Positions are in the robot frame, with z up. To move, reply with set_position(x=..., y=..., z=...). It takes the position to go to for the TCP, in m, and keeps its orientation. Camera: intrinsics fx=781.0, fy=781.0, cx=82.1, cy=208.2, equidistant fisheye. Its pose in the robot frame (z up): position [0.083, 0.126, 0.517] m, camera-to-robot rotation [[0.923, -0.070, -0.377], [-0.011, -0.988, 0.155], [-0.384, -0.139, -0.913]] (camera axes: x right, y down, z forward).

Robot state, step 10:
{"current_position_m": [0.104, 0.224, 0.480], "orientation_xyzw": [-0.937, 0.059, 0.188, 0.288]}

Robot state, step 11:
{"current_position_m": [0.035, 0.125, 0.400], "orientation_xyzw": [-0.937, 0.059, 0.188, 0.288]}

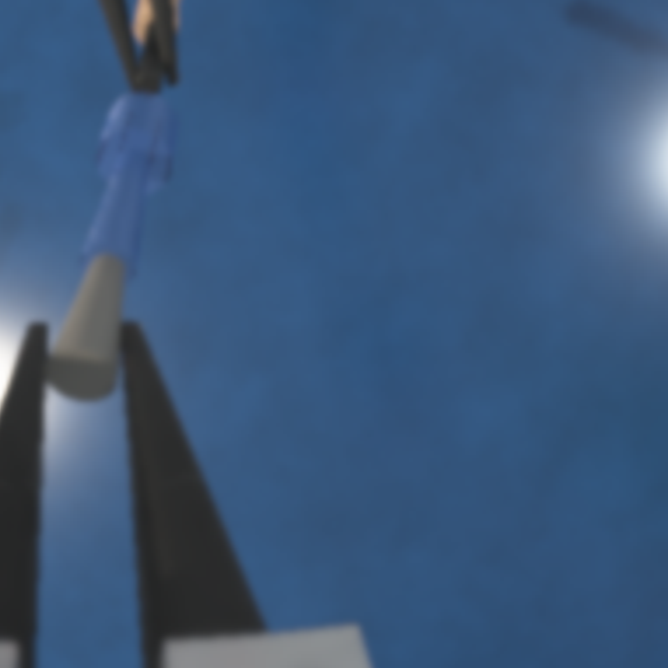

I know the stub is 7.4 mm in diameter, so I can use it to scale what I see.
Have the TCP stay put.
set_position(x=0.035, y=0.125, z=0.400)

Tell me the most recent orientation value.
[-0.937, 0.059, 0.188, 0.288]

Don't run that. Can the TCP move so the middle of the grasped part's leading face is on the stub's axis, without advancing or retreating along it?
set_position(x=0.034, y=0.123, z=0.399)
